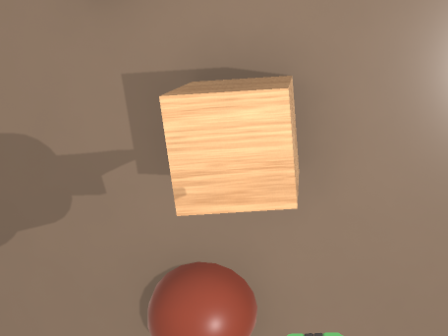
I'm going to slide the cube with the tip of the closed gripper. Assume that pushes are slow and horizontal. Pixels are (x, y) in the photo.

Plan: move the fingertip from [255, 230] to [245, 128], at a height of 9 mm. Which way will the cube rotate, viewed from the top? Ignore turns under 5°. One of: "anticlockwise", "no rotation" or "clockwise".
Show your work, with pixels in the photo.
In the photo, it goes mostly up.
The center of mass is at [239, 139]. Projected to the push's height, it's at [245, 130].
The push's line passes through the center of mass.
Pushing up, through the center of mass, slides it with almost no turn.
Answer: no rotation
